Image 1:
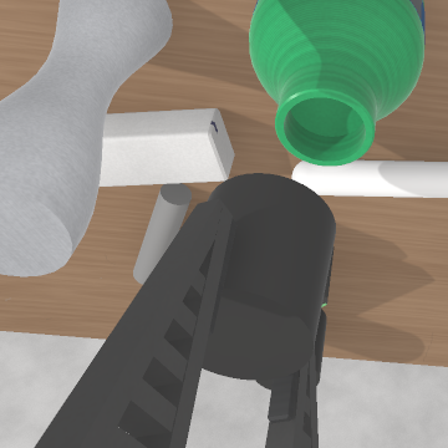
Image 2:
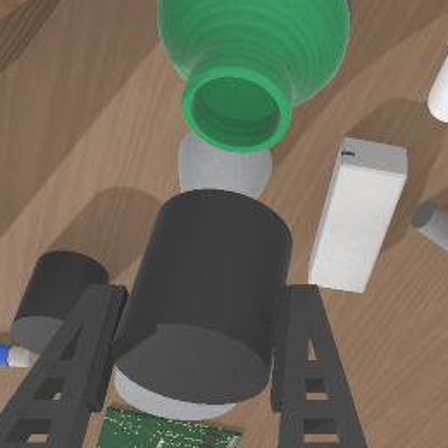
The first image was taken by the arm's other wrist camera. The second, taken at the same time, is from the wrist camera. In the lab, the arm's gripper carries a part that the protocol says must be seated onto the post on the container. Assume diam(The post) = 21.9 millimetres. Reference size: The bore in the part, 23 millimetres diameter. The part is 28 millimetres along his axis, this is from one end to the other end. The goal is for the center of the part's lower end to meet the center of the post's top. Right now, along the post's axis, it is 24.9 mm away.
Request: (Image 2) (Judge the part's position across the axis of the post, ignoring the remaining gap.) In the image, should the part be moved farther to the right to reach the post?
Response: No
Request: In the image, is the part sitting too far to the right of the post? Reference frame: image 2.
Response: Yes
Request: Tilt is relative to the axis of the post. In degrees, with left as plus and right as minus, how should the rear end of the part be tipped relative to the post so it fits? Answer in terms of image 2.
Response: -3°
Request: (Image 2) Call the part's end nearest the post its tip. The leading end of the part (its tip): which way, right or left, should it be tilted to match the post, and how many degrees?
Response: Left, 3°
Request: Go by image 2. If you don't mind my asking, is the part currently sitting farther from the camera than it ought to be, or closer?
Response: farther
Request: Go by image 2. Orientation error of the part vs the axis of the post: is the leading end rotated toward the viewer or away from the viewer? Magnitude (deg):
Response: toward, 2°
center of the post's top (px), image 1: (324, 130)
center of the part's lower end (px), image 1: (271, 221)
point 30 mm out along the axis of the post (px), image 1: (309, 232)
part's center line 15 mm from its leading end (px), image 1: (255, 278)
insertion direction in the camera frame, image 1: [0.02, -0.73, 0.68]
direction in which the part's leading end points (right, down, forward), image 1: [0.06, -0.70, 0.71]
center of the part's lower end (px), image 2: (225, 235)
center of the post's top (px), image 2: (235, 113)
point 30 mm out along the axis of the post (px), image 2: (212, 223)
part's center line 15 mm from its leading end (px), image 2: (208, 301)
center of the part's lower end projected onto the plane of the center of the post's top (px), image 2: (242, 146)
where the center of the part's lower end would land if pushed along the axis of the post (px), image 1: (288, 139)
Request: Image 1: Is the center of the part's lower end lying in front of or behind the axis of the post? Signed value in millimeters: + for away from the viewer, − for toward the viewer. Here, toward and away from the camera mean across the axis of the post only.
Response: 5
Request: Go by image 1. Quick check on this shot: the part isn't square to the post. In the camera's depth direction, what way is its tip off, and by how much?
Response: Away from the camera, 2°
